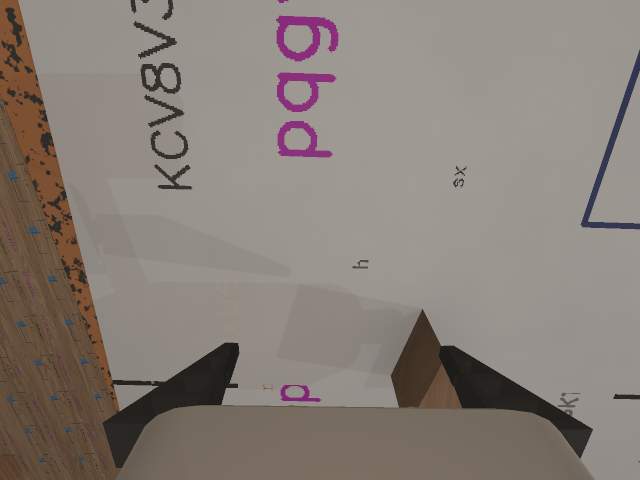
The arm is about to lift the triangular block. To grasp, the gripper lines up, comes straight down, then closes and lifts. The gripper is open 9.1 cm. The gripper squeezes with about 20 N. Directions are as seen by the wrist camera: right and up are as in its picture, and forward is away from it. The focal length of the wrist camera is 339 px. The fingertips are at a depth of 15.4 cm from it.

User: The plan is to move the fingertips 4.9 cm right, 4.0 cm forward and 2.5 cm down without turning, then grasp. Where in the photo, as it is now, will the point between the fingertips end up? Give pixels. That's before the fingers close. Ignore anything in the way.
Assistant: (420, 370)

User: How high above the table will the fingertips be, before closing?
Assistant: 1.5 cm

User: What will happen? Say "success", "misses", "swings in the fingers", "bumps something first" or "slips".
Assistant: success

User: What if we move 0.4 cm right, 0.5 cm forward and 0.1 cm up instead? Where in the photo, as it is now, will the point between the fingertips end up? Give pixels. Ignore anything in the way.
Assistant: (346, 342)

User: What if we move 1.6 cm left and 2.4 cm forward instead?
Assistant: (306, 334)

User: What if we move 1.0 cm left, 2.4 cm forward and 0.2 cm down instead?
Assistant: (317, 338)

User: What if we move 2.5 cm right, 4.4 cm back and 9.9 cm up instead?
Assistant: (423, 89)
